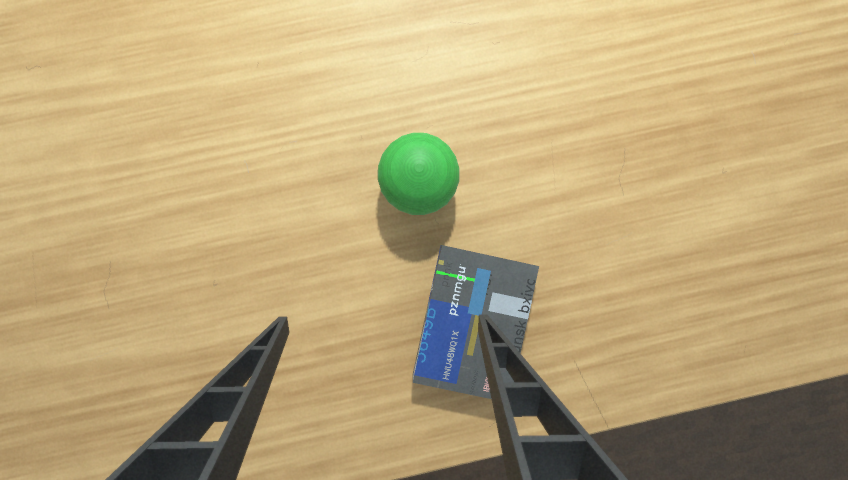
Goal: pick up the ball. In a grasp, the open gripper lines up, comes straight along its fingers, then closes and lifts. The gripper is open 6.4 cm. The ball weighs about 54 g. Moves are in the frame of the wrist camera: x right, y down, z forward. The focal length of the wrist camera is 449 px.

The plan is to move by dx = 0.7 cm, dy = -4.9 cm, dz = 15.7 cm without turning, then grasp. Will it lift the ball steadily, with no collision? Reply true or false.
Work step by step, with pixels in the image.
Open fingertips: (367, 210) and (460, 209)
Their height above the table: 2.6 cm
Way in: clear.
The fingers overlap it by 1.1 cm from their tips.
They only catch its edge, so the first finger pushes it aside.
Answer: false

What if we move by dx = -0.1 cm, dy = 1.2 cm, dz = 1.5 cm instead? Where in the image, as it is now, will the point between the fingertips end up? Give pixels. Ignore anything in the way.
(384, 347)

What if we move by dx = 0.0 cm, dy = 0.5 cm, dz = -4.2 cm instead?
(368, 375)

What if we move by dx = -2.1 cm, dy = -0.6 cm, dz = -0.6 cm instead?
(317, 307)

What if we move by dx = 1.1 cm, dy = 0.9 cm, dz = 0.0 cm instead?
(415, 349)
